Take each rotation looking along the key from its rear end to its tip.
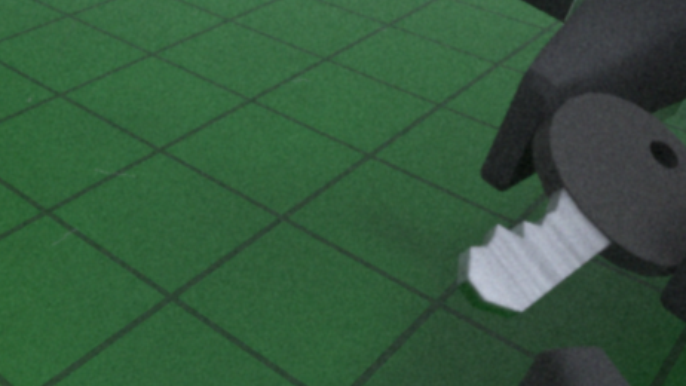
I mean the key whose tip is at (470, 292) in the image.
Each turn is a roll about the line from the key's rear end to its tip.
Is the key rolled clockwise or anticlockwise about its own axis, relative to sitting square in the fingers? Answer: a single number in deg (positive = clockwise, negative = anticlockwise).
-22.8
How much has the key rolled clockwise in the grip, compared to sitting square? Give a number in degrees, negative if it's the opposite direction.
-22.8
